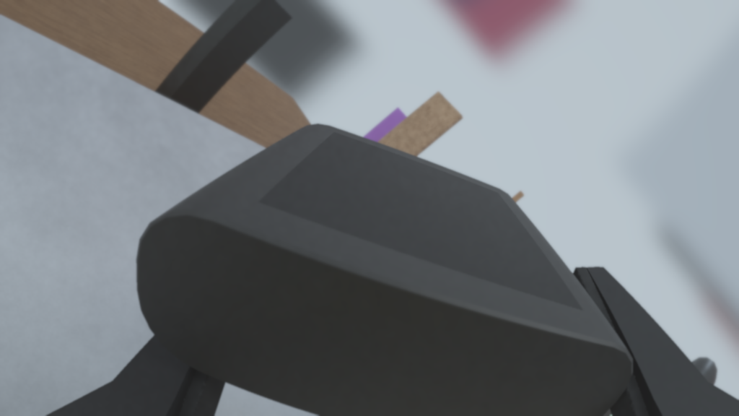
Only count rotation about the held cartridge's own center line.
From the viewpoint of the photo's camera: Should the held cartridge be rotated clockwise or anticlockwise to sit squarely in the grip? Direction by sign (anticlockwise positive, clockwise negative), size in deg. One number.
+20
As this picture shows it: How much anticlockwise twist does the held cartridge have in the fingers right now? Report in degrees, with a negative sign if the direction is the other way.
-20
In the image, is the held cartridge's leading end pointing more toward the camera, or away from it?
Away
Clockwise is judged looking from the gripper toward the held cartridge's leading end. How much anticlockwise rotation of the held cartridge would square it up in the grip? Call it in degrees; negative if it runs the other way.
+20
